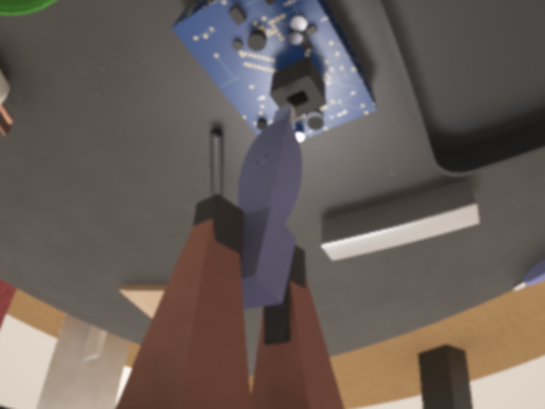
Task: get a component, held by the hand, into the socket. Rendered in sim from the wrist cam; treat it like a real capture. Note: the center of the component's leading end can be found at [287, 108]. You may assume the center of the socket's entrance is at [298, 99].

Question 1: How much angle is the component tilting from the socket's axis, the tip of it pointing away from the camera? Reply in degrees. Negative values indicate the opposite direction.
+5.9
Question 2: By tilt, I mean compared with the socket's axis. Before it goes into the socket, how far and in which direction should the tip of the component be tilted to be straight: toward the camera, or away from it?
5.9° toward the camera
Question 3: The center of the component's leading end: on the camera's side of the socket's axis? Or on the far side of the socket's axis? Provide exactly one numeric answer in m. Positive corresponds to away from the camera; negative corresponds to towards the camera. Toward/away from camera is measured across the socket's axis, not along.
-0.0006
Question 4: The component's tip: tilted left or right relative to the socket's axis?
right
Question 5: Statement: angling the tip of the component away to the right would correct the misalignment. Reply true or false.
false
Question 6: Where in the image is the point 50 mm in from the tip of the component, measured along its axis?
[263, 209]
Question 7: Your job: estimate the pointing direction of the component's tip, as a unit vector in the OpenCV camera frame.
[0.13, -0.59, 0.80]
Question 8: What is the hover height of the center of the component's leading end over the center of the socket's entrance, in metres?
0.0066 m
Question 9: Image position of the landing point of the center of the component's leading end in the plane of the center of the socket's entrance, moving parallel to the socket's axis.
[287, 97]
